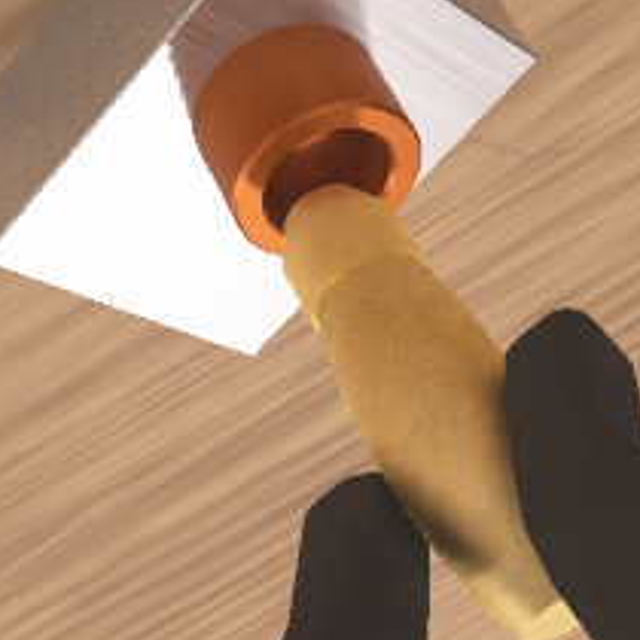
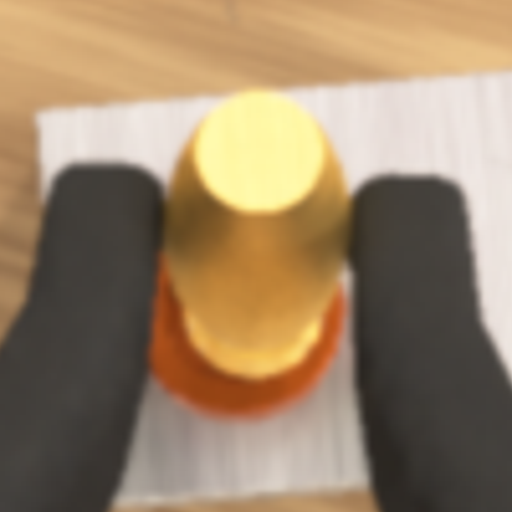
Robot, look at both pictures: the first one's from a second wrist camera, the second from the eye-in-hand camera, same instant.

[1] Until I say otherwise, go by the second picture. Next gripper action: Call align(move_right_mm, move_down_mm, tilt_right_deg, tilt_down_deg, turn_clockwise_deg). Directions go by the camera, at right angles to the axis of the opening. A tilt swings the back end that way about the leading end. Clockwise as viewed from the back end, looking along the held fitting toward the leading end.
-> align(-1.3, -1.6, -1, 9, 0)
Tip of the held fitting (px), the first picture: (320, 211)
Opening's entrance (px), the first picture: (330, 185)
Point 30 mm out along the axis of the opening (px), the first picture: (479, 451)
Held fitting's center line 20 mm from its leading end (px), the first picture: (434, 399)
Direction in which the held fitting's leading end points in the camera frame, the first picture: [-0.48, -0.80, 0.38]
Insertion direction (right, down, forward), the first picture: [-0.41, -0.76, 0.51]
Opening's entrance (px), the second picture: (236, 305)
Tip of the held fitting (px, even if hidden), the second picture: (253, 321)
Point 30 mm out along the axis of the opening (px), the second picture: (230, 252)
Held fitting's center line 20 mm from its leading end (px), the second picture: (256, 246)
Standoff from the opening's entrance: 3 mm
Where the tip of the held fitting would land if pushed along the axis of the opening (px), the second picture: (253, 325)
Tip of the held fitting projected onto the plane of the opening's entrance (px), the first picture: (308, 188)
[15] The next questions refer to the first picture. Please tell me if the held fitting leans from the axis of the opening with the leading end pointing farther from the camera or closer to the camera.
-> Closer
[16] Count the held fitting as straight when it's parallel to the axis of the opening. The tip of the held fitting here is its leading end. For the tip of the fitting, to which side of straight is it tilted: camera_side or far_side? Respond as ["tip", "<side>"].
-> ["tip", "camera_side"]
